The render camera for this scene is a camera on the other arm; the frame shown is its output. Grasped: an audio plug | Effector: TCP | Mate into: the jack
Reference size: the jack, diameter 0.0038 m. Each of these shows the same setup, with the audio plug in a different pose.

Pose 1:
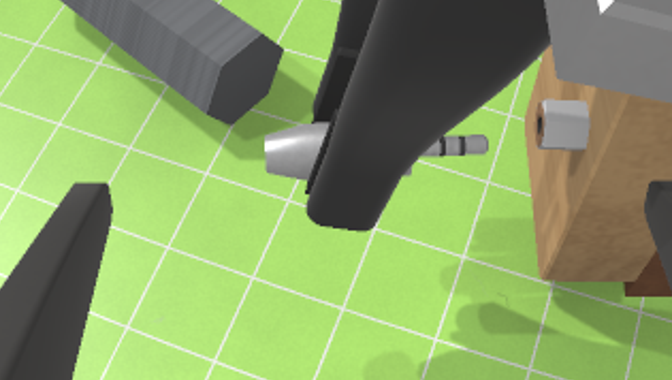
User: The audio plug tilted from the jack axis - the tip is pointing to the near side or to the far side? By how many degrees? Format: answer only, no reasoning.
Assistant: far side, 5°

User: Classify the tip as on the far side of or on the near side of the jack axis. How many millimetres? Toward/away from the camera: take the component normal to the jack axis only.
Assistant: near side, 1 mm

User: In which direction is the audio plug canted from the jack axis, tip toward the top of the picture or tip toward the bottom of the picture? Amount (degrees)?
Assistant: up, 4°
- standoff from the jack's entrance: 10 mm

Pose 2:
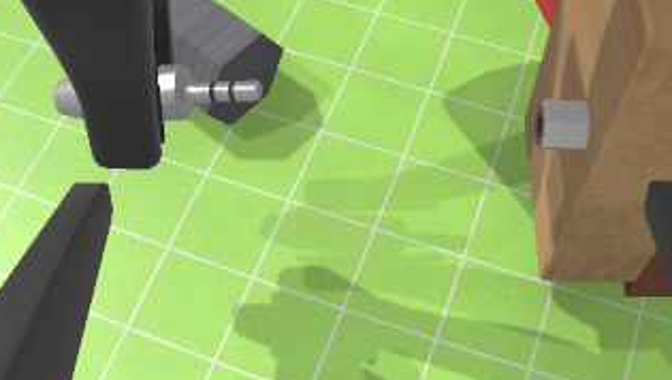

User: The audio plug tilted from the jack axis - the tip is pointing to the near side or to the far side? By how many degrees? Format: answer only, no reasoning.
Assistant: near side, 11°

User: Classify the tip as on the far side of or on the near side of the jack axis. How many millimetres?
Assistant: near side, 4 mm

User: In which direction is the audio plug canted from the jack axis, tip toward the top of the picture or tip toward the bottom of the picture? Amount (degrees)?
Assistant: up, 3°
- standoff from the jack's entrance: 49 mm

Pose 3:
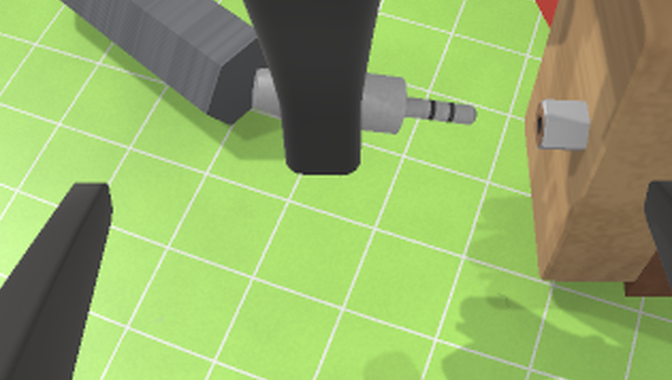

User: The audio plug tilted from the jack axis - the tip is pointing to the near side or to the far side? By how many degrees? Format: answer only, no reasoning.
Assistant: far side, 13°

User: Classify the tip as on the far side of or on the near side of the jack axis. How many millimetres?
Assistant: 0 mm

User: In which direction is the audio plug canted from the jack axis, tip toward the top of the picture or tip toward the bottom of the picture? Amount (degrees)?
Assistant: down, 5°
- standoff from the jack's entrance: 12 mm

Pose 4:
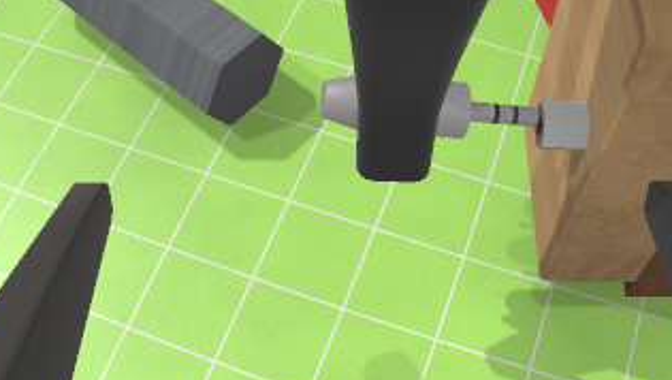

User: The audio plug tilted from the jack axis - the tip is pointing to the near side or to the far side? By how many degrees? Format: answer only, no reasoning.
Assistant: far side, 10°

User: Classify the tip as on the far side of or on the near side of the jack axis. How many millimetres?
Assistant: far side, 1 mm

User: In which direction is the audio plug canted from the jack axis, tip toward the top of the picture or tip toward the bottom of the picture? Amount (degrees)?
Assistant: down, 3°
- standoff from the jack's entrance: 0 mm

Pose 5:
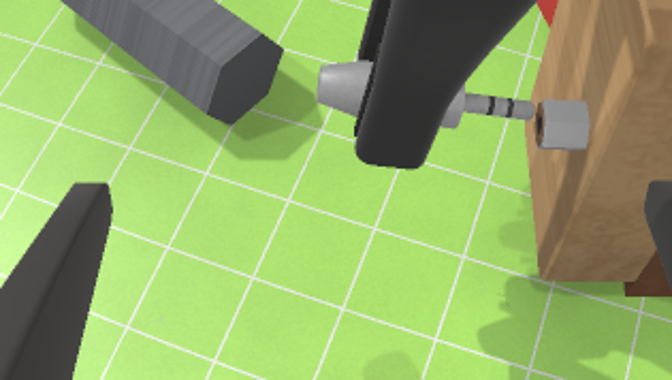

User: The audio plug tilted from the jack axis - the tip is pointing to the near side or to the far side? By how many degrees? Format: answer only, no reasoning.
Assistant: far side, 7°

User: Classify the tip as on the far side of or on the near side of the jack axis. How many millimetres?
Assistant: far side, 2 mm

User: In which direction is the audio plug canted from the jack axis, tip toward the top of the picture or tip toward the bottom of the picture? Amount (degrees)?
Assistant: down, 5°
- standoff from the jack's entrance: 1 mm

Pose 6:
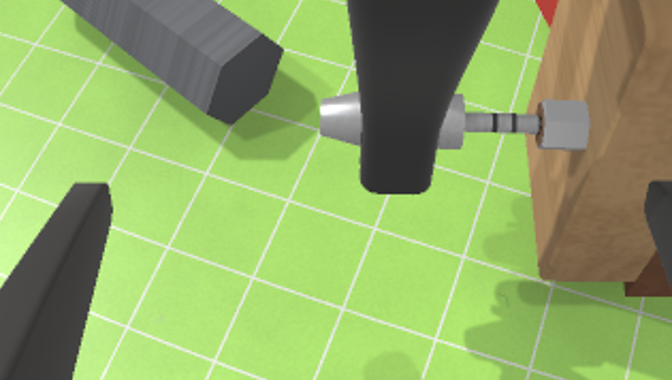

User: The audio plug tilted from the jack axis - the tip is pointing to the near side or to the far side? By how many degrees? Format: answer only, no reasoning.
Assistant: 0°

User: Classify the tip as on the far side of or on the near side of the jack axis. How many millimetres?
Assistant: 0 mm

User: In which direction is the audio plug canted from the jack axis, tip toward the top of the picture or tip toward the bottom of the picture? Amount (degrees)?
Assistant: 0°
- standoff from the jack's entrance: 0 mm

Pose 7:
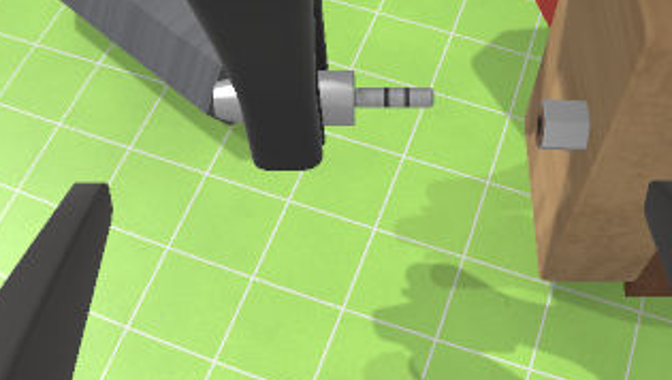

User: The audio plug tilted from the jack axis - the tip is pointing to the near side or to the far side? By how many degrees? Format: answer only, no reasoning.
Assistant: near side, 3°

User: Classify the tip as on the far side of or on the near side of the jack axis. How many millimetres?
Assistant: far side, 1 mm

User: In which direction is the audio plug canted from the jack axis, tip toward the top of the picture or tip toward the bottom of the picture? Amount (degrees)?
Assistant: up, 2°
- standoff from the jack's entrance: 19 mm
